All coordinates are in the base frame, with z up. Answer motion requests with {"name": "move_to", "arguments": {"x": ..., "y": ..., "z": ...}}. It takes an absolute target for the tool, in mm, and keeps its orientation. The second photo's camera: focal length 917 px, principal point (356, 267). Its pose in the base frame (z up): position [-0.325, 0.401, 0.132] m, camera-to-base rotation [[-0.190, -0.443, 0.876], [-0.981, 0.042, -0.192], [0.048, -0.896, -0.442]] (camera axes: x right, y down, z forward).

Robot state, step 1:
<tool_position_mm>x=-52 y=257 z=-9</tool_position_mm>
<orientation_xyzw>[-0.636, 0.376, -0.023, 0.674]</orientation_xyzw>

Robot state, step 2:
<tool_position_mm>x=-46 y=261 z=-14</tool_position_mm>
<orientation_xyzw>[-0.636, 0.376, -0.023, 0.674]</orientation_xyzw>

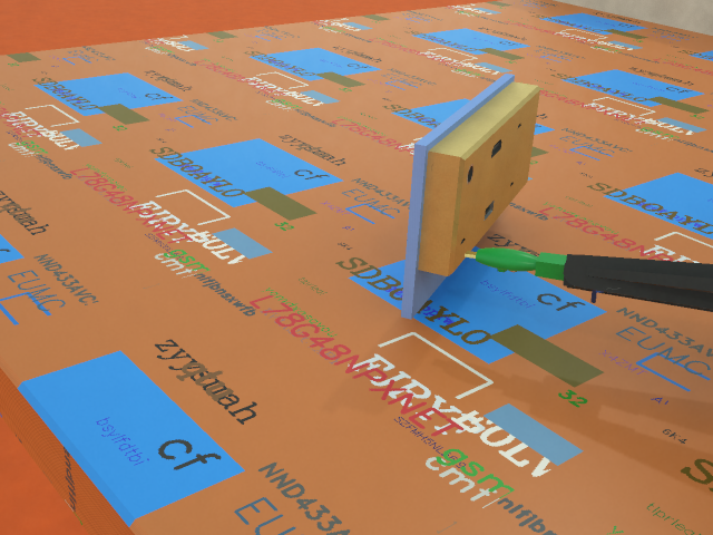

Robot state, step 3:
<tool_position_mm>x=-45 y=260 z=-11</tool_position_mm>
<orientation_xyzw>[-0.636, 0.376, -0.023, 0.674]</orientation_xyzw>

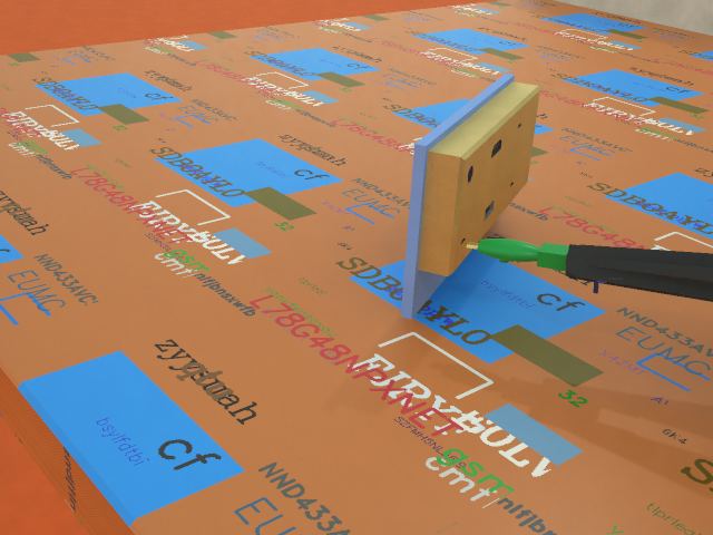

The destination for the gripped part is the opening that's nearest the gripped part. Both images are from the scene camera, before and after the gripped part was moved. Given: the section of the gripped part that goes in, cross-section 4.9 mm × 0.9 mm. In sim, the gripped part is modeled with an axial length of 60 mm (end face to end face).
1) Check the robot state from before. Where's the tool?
x=-45 y=260 z=-11
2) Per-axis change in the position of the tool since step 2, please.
x=1 y=-1 z=3
